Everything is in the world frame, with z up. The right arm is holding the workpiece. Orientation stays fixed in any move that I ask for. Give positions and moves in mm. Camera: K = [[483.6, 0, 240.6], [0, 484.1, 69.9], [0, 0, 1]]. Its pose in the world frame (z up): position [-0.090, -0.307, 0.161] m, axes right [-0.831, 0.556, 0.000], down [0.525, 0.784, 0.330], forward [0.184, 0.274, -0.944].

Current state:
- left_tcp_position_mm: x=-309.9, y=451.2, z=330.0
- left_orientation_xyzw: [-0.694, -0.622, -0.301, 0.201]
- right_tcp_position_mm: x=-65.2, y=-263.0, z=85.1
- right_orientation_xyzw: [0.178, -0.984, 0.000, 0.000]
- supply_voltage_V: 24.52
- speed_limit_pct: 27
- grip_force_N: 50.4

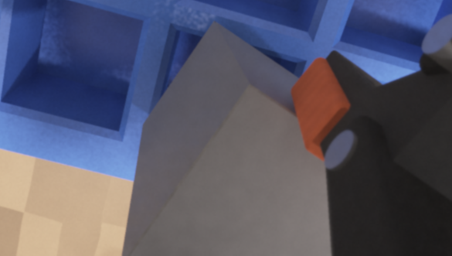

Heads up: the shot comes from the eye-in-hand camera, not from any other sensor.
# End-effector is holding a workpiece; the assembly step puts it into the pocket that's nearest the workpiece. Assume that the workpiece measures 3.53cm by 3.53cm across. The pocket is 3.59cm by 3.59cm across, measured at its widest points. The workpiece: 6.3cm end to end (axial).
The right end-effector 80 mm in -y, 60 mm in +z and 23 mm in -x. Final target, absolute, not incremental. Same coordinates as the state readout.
x=-88.2, y=-343.0, z=145.1
